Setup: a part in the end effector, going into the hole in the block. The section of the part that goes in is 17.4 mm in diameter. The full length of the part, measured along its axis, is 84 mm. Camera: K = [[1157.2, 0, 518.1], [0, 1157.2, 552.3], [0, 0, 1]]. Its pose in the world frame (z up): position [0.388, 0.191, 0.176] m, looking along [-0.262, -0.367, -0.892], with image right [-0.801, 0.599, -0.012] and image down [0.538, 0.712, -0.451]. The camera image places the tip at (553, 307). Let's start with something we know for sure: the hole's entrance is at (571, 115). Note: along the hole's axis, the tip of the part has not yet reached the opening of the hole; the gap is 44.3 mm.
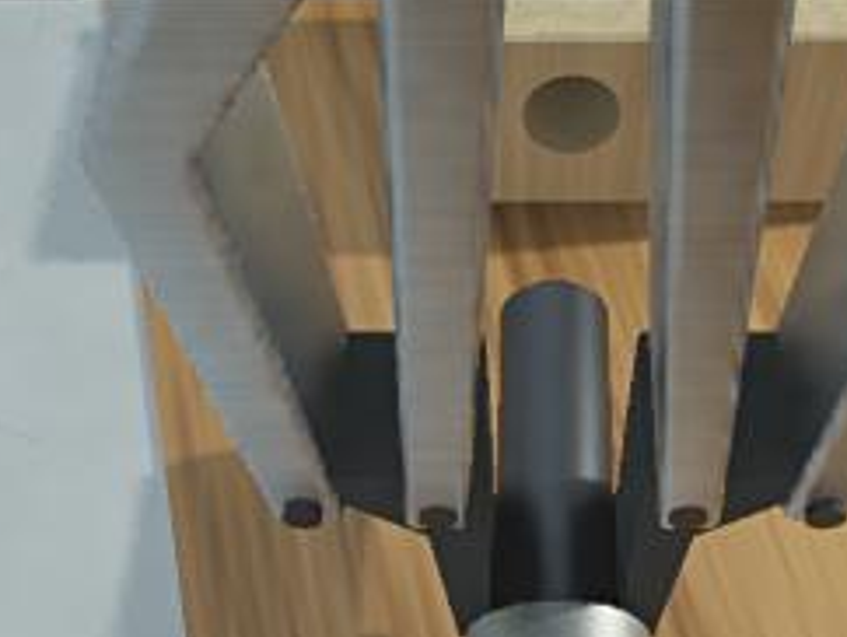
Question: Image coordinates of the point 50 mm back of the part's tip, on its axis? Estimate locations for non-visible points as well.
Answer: (556, 589)
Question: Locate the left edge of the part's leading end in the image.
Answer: (512, 308)
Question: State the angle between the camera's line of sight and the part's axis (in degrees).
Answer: 51 deg
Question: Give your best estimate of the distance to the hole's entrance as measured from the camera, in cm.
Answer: 22.2 cm
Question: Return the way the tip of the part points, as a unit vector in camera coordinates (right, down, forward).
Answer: [0.01, -0.89, 0.45]
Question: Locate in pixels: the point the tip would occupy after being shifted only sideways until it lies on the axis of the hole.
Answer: (575, 313)
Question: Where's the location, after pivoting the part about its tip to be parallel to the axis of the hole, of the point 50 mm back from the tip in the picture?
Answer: (556, 589)
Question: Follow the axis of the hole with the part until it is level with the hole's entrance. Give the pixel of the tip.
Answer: (552, 108)
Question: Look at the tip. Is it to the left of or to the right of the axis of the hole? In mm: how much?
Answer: left, 3.5 mm
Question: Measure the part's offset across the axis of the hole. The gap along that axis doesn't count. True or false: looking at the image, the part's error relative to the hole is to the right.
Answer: False
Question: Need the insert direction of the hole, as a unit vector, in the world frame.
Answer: [-0.60, -0.80, 0.00]
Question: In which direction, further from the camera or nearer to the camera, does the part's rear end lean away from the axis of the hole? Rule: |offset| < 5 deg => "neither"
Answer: neither
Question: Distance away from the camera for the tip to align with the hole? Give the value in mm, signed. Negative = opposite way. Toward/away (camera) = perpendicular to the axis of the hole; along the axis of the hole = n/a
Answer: 1.9
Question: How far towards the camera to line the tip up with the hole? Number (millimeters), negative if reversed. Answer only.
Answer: -1.9
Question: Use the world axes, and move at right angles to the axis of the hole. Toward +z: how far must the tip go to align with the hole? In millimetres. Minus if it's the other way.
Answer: -1.8
